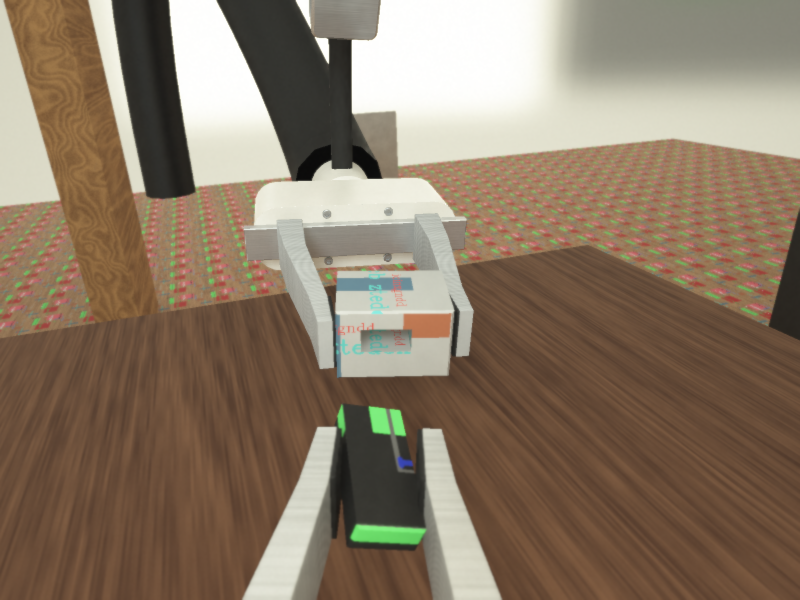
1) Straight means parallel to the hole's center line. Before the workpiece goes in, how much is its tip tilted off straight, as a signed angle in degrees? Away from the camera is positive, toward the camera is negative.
-6°
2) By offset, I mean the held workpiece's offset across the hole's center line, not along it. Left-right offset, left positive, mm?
8.3 mm
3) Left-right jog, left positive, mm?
-8.3 mm
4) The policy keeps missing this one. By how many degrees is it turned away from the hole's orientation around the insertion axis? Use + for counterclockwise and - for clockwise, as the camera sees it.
-16°
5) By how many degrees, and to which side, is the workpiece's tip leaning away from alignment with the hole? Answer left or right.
5 degrees, left
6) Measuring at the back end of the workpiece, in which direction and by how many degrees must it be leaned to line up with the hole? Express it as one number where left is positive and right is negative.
+5°
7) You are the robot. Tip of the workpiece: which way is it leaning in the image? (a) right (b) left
b
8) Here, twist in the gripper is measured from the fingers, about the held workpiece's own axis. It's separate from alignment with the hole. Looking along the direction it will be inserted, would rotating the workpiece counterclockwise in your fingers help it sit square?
Yes
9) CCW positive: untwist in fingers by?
+17°
